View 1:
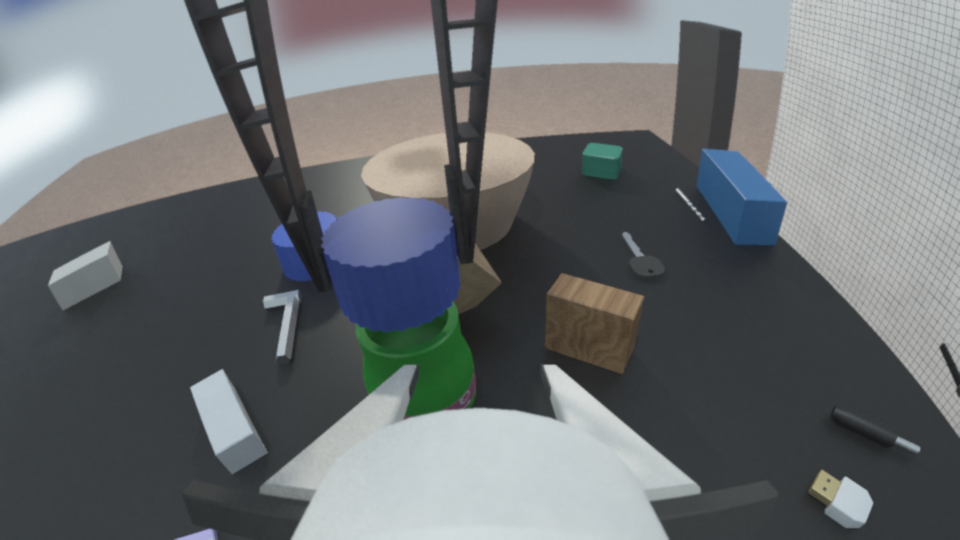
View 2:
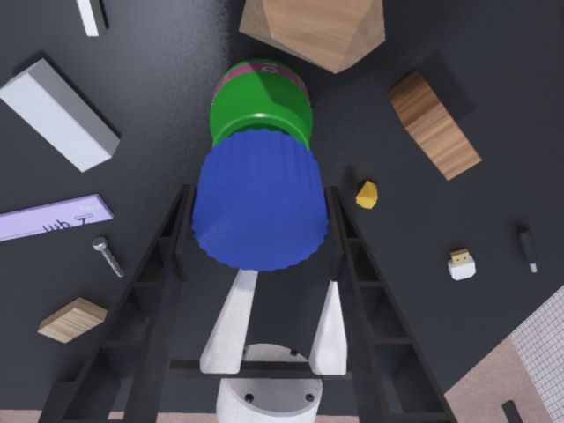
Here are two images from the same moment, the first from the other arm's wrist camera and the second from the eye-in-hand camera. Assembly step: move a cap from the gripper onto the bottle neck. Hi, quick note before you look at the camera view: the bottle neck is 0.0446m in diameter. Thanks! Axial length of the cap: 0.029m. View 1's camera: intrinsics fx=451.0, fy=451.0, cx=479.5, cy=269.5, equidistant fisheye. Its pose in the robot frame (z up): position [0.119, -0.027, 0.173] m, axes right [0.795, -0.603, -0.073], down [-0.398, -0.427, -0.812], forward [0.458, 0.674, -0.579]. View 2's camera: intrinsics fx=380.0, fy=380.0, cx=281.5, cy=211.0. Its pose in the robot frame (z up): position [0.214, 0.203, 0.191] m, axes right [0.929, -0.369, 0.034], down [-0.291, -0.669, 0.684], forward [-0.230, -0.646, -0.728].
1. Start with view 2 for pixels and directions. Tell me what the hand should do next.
It's lined up and straight, so guide it straight on.
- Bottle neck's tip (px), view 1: [405, 318]
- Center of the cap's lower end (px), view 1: [399, 289]
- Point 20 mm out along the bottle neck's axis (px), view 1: [397, 280]
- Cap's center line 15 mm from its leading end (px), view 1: [392, 258]
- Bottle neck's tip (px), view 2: [261, 159]
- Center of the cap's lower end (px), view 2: [260, 180]
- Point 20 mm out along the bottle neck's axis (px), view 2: [260, 187]
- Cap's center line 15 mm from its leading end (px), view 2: [260, 204]
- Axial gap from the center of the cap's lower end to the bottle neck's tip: 15.5 mm
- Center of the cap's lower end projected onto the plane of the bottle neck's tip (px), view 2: [261, 159]
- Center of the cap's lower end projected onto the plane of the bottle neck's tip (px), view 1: [405, 318]

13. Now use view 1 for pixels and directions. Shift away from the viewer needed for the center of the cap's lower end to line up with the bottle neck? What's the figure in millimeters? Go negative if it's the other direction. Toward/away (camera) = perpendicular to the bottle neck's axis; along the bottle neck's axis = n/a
-0.1
